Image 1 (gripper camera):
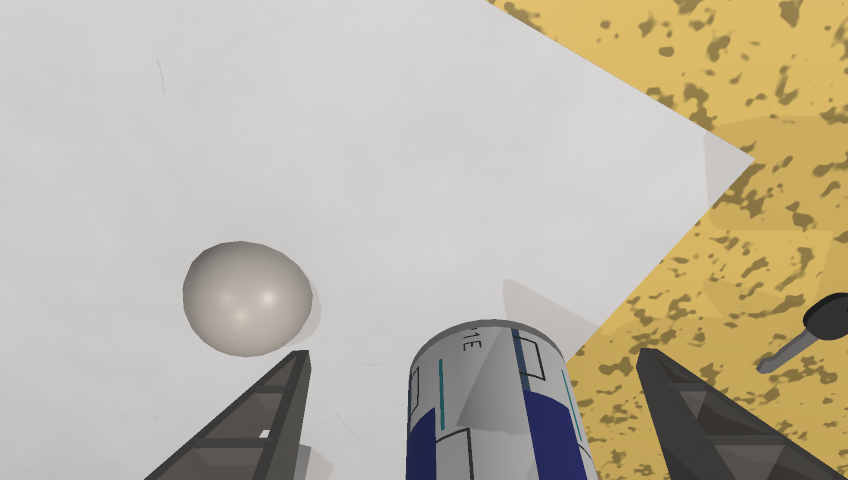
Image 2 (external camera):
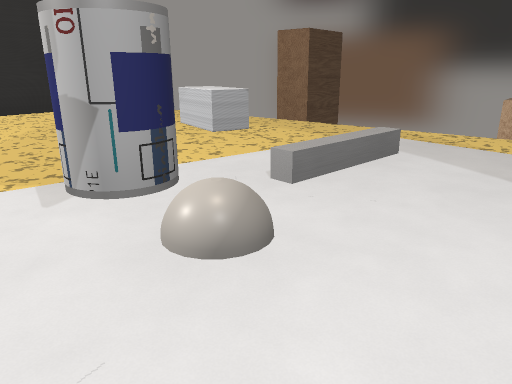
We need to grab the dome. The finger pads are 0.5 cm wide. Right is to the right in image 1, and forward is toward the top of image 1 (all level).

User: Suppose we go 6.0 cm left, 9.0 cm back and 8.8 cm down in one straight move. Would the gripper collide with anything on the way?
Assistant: Yes.
